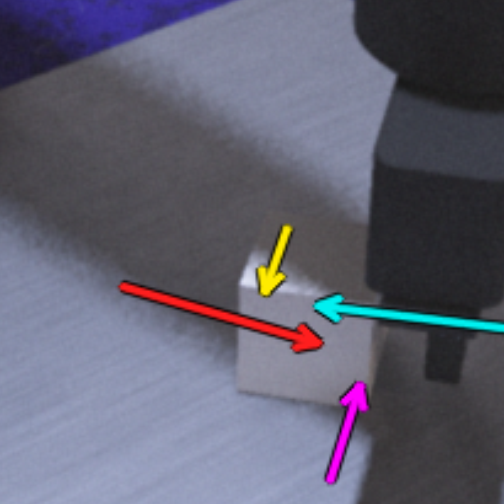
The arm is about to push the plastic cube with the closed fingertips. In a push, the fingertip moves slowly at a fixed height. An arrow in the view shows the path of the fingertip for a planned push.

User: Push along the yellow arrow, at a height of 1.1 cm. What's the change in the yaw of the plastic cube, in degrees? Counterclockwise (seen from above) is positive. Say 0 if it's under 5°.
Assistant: 35
